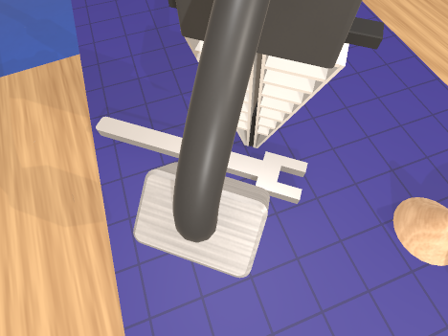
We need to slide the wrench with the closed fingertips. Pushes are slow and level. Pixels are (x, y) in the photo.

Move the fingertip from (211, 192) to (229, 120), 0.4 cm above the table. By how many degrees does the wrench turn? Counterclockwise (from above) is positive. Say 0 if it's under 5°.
31
